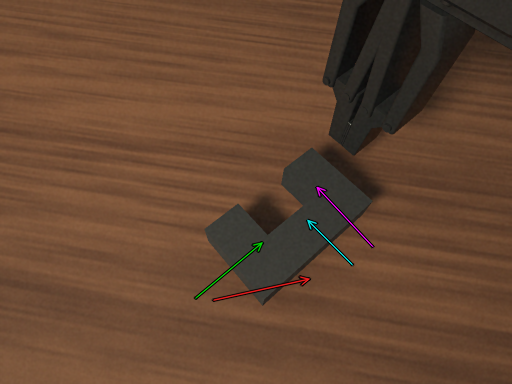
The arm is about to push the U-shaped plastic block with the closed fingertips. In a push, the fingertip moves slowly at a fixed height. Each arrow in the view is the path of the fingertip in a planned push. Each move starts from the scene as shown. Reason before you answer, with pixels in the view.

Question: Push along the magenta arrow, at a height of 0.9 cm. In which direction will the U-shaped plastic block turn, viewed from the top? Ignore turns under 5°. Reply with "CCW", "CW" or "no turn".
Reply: Center of mass: (292, 225)
Path: (372, 246) to (317, 187)
Looking along the push, its line passes 2.8 cm right of the center of mass.
Pushing on the right turns it counterclockwise.
Answer: CCW

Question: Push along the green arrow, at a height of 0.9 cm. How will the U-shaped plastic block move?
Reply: Center of mass: (292, 225)
Path: (195, 298) to (261, 243)
Looking along the push, its line passes 0.4 cm left of the center of mass.
That leaves almost no lever to turn it.
Answer: It slides along with almost no turn.
